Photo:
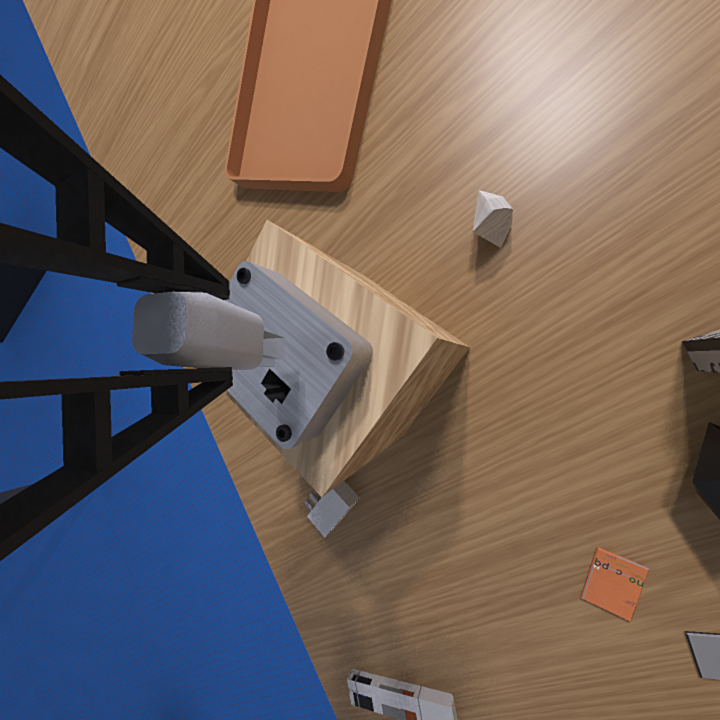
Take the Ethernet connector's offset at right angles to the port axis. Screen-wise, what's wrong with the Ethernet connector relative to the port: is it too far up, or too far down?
It's too far up on the screen.
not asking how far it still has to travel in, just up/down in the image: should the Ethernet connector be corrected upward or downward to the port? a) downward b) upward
a
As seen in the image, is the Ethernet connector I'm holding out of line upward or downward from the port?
upward
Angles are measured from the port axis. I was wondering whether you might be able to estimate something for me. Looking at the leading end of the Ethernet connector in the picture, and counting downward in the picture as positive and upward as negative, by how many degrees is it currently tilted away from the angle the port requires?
+5°
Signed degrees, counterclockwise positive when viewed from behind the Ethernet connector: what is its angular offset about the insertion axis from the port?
+39
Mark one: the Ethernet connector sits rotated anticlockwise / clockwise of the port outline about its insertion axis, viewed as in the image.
anticlockwise
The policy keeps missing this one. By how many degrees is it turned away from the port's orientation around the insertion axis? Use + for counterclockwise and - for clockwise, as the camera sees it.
39°
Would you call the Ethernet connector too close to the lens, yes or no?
Yes
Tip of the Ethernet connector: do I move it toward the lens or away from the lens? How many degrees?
Toward the lens, 12°
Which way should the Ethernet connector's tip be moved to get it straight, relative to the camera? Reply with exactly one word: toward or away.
toward
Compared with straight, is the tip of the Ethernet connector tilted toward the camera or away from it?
The tip is tilted 12° away from the camera.
